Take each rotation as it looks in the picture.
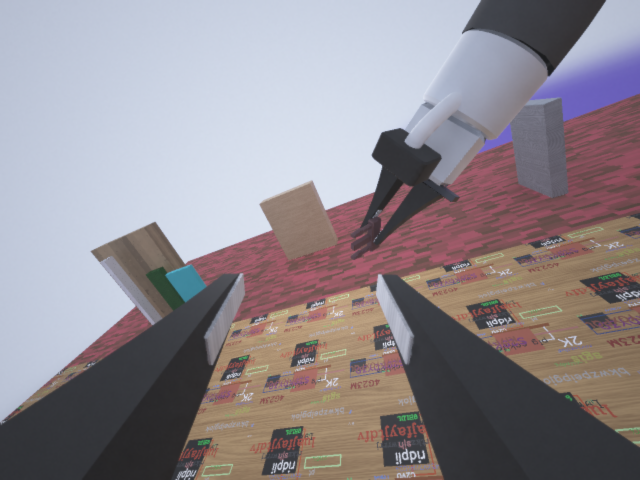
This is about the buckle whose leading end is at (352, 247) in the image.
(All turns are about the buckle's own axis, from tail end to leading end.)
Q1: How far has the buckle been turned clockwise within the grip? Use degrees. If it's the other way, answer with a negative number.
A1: -21
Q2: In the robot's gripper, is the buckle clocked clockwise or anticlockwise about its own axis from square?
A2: anticlockwise
